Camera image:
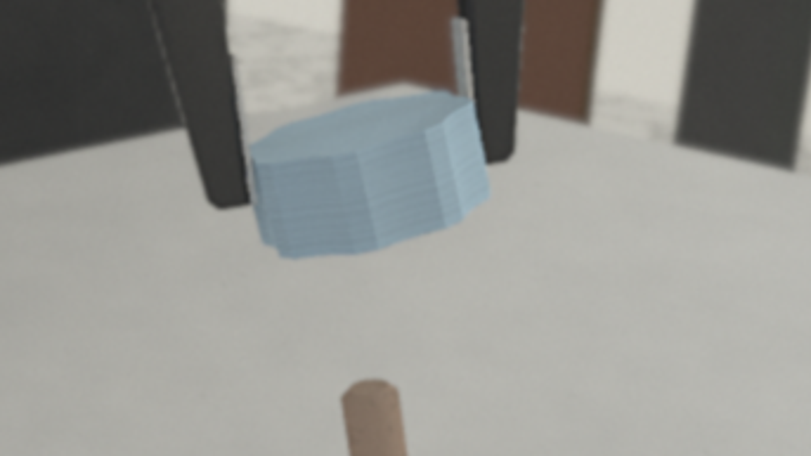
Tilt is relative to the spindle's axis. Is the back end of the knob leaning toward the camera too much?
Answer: No
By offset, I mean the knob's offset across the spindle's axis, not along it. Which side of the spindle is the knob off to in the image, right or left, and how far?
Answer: Right, 4.7 mm
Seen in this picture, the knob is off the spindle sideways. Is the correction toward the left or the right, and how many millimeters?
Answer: Toward the left, 4.7 mm
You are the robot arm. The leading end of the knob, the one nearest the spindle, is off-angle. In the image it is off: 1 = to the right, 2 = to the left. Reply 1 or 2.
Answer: 1
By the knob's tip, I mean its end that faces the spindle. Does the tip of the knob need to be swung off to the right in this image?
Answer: No.
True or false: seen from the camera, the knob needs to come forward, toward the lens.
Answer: True
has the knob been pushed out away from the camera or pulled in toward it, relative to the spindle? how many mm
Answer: pushed out away from the camera, 7.1 mm
